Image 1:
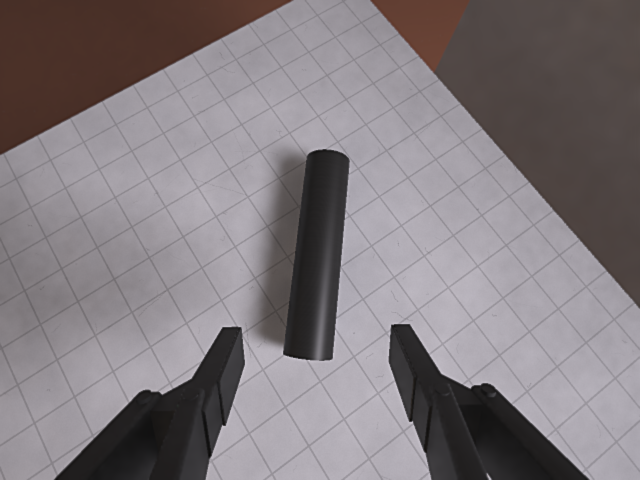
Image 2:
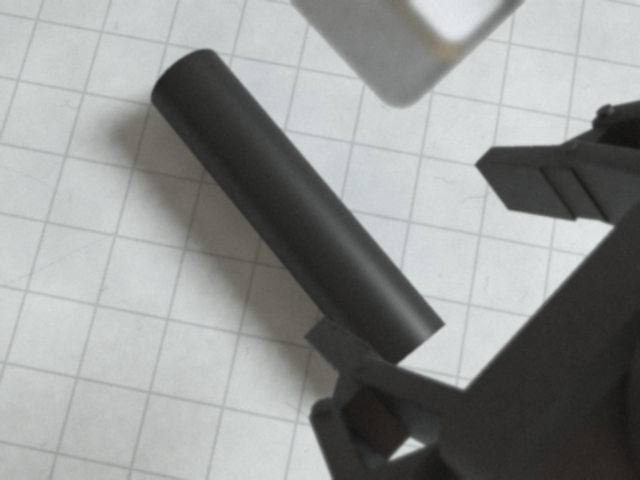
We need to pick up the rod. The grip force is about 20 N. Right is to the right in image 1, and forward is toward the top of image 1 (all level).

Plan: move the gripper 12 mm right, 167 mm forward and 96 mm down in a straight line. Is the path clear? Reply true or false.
true
